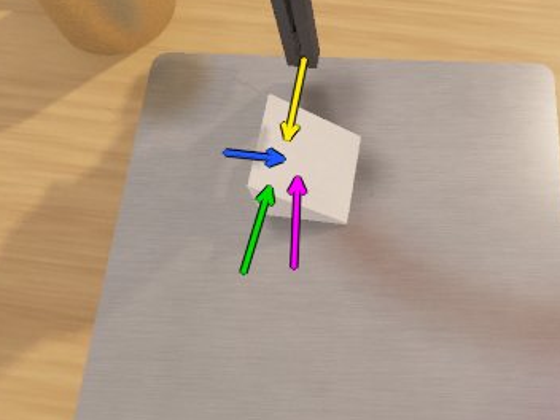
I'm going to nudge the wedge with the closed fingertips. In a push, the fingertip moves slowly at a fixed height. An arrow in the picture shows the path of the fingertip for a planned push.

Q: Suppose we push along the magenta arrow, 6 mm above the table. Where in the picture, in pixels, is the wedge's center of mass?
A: [297, 164]

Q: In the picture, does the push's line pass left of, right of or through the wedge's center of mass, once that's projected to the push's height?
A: Through it

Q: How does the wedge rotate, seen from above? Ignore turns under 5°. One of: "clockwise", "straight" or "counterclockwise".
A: straight
